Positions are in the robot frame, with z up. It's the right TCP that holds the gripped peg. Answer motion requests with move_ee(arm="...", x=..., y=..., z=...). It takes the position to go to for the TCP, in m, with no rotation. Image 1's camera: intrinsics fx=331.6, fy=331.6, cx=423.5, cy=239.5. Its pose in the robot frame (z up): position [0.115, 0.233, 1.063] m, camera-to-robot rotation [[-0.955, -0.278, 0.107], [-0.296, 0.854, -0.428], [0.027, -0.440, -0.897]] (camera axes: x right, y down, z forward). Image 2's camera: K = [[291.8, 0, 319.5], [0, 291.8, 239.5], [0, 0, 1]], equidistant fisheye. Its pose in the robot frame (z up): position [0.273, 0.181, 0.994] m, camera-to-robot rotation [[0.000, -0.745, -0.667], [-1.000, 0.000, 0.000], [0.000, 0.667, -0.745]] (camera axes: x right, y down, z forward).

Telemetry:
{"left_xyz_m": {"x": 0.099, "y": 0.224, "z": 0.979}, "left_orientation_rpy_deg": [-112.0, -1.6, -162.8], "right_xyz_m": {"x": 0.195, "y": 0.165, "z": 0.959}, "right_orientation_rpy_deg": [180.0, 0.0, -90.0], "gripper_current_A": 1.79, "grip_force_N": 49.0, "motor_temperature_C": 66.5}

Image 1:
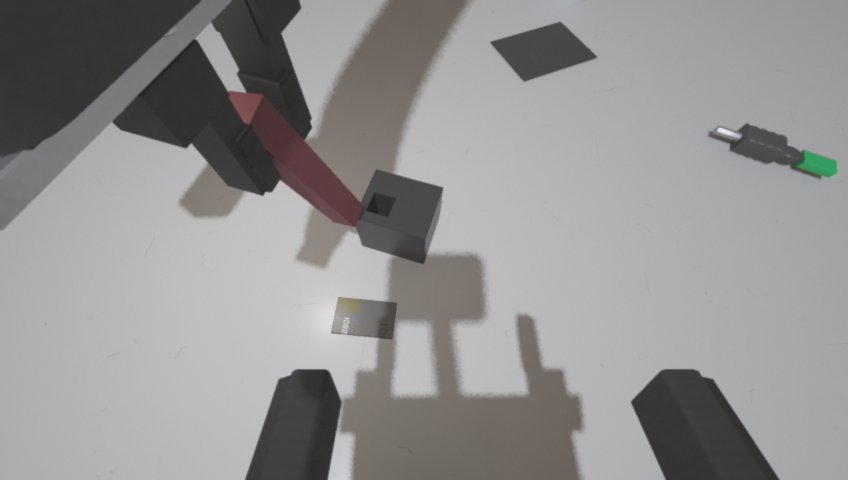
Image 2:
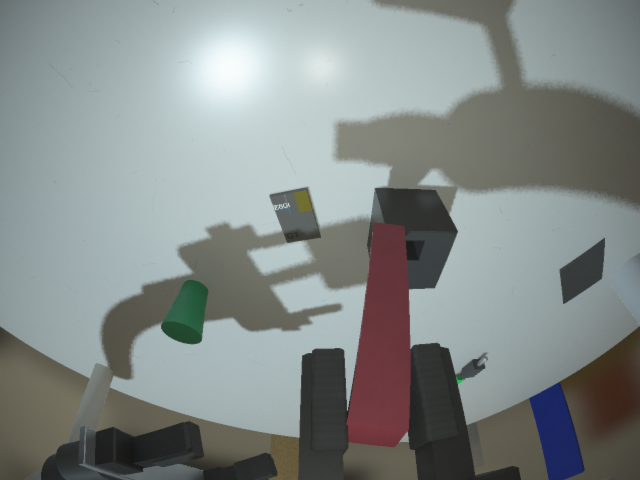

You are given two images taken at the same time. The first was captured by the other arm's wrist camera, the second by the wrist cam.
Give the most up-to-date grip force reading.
49.0 N

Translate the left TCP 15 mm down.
move_ee(arm="left", x=0.099, y=0.224, z=0.964)
